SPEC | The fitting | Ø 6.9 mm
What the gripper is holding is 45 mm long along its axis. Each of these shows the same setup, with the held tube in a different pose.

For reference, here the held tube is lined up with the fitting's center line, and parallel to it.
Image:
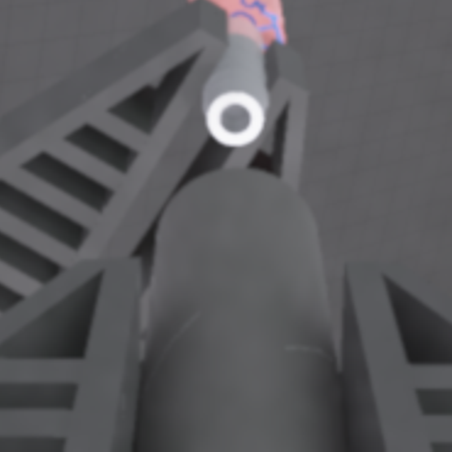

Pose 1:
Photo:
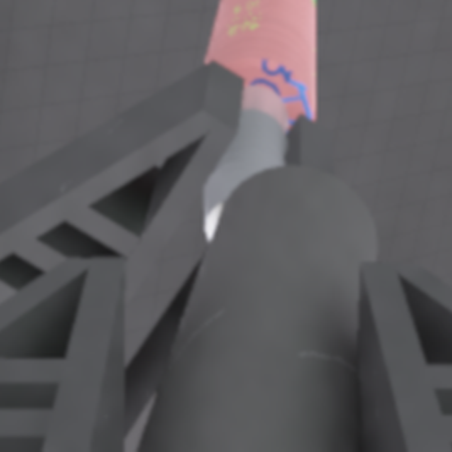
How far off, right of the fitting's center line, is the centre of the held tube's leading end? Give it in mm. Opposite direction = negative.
4.6
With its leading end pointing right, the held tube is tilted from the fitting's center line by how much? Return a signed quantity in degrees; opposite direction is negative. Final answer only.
4.9
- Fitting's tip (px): (239, 229)

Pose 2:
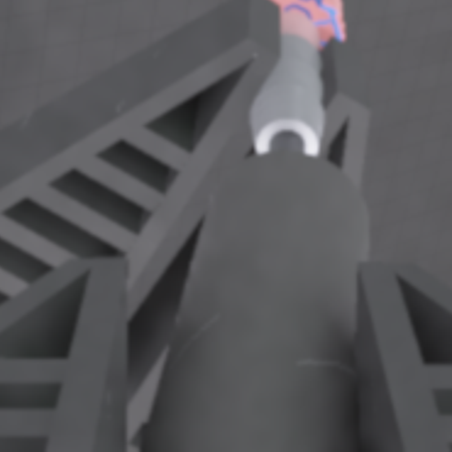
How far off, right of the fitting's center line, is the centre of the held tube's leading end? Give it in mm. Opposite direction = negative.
0.1
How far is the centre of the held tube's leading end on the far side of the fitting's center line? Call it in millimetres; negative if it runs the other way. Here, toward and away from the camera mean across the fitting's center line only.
0.0
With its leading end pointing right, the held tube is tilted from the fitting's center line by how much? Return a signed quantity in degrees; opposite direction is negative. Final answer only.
5.0
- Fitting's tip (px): (287, 146)

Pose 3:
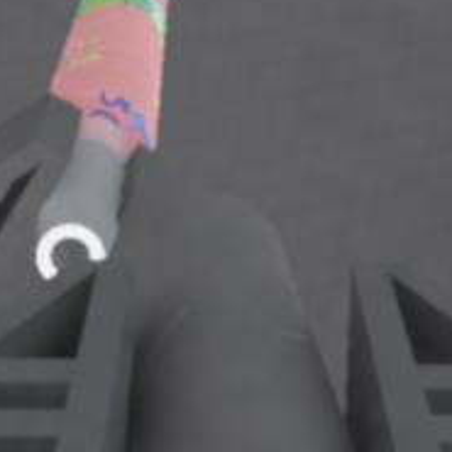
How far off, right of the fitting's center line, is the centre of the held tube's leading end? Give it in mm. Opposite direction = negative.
10.8
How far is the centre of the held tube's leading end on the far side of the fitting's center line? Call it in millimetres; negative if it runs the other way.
-1.2
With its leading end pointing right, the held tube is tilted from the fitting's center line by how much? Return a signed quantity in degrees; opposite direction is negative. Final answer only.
-3.2
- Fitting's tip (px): (70, 256)
